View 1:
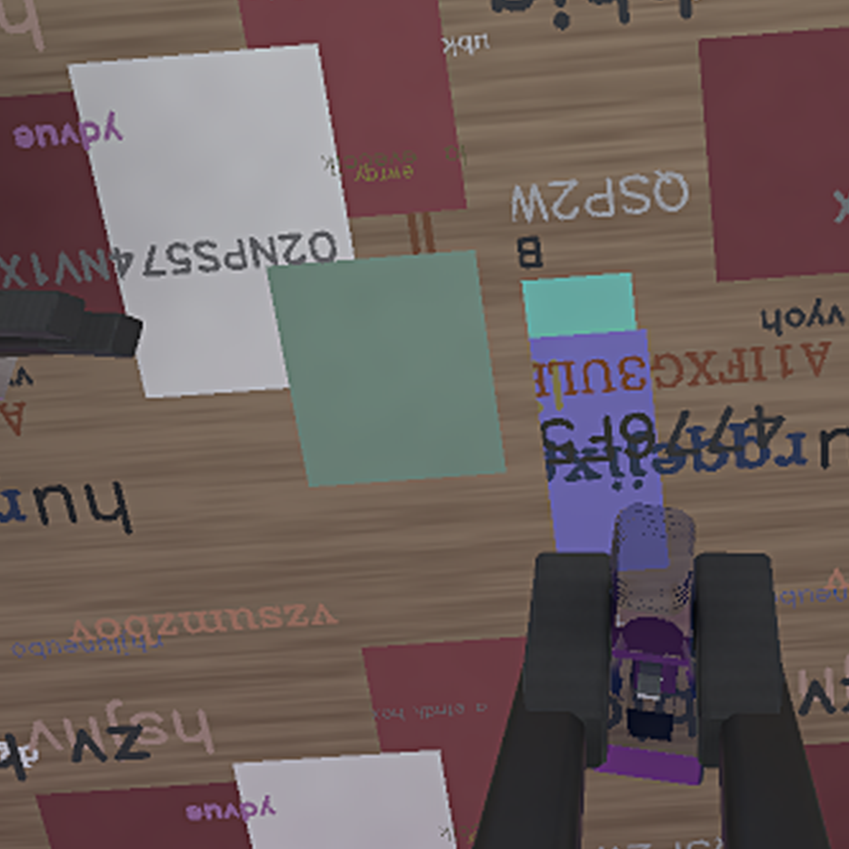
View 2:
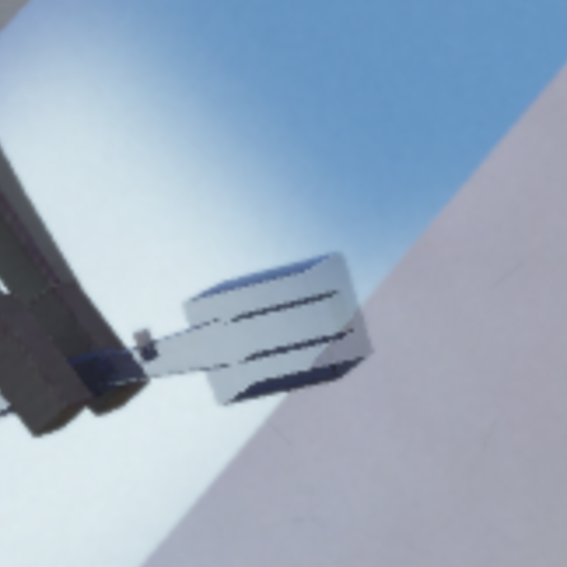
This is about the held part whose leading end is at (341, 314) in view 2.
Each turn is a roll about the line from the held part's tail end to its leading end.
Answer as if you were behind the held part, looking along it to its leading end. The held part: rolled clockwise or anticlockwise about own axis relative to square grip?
clockwise
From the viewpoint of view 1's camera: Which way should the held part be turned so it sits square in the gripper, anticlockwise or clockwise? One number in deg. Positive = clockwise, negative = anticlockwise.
-7
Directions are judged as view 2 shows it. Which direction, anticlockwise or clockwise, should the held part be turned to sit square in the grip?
clockwise
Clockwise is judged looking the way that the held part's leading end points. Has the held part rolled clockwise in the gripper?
yes
